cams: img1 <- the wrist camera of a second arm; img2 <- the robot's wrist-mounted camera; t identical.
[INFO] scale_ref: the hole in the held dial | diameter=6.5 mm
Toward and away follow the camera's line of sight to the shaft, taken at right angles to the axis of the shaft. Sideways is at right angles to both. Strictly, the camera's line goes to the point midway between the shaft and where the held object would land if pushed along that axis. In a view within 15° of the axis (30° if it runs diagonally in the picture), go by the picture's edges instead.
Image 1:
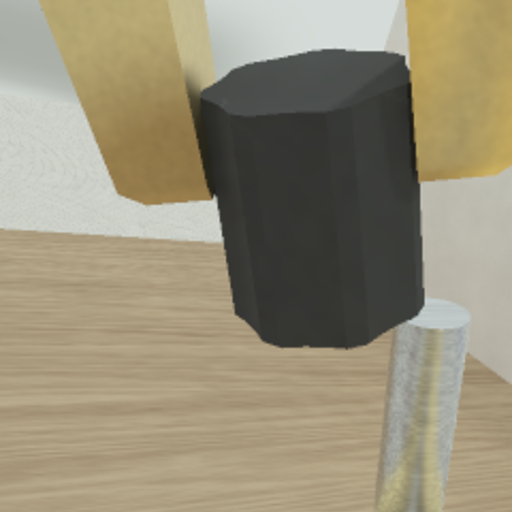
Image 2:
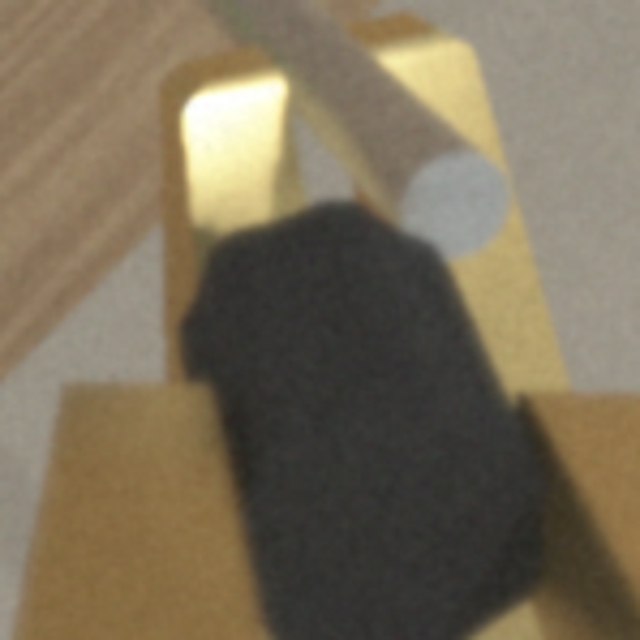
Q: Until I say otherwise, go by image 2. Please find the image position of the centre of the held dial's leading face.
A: [317, 319]
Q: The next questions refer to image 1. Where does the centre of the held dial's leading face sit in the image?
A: [329, 302]
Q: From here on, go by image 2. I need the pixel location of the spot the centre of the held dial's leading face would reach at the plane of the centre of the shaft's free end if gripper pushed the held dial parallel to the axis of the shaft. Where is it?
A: [303, 300]
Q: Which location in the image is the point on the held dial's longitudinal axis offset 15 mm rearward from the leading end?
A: [375, 507]
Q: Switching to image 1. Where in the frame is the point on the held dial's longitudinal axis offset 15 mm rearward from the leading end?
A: [310, 116]
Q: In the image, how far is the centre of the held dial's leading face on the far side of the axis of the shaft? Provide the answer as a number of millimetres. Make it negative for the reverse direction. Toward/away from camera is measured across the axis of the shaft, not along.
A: -5
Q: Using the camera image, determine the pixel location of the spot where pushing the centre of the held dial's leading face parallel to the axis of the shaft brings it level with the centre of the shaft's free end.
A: [327, 328]
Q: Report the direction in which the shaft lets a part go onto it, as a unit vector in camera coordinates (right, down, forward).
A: [-0.01, 0.91, 0.42]
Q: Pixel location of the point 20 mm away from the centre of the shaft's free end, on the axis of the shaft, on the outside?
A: [463, 63]
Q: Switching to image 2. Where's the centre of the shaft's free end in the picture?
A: [455, 206]
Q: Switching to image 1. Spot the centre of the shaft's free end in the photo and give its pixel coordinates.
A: [432, 312]
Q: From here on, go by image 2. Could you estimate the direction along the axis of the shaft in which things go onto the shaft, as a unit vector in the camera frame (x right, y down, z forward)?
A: [-0.17, -0.28, 0.94]
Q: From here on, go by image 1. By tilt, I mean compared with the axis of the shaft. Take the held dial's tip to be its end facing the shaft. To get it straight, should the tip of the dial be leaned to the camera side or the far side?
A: Lean it 7° to the camera side.
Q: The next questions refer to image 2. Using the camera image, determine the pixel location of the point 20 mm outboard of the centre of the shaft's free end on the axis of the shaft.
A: [637, 388]
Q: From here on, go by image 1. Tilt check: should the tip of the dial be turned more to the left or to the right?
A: left
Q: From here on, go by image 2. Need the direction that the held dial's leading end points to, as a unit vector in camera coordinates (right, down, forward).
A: [-0.03, -0.40, 0.92]
